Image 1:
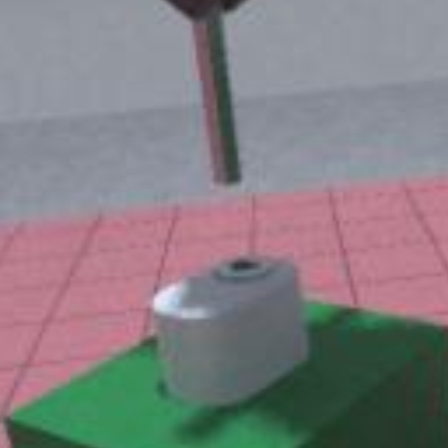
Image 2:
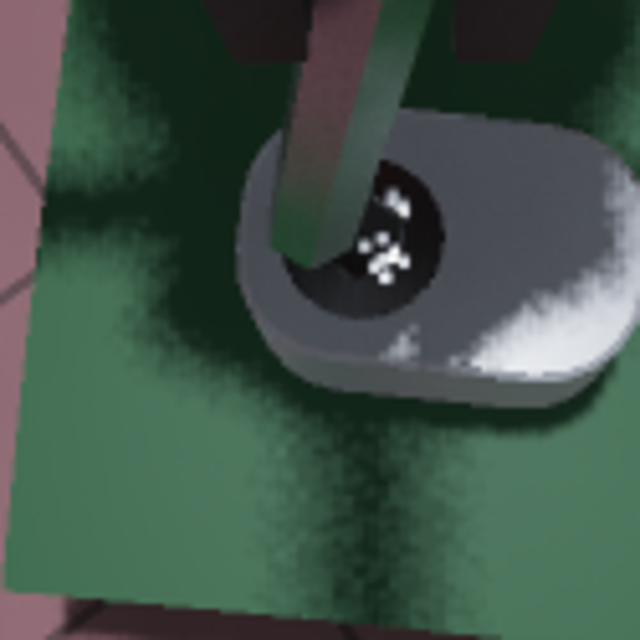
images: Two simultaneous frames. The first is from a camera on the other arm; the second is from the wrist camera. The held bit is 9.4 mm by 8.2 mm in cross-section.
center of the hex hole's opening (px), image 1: (244,265)
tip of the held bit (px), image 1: (228,180)
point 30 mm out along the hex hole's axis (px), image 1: (230,172)
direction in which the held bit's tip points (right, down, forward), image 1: [0.04, 0.86, 0.52]
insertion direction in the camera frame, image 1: [0.08, 0.93, 0.36]
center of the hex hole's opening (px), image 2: (361,235)
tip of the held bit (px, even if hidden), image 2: (310,227)
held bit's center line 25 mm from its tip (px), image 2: (332,137)
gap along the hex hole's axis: 26.0 mm
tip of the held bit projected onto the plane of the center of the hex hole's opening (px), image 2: (322,275)
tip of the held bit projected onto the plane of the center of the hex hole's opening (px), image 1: (240,258)
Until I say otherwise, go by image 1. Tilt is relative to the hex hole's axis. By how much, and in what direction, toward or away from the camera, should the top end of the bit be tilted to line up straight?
10° away from the camera
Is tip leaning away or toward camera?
away
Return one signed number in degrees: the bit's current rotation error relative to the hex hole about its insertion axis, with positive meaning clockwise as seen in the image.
-6
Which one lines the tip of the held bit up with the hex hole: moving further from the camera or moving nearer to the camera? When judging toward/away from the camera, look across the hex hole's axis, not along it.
nearer
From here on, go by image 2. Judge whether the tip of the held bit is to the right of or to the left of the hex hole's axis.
left
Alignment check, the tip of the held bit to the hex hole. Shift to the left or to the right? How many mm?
4.5 mm right
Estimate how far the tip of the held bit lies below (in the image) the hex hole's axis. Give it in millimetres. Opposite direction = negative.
+4.7
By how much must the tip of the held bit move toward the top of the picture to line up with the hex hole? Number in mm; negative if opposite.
+4.7
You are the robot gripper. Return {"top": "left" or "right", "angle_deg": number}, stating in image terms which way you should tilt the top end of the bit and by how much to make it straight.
{"top": "left", "angle_deg": 7}
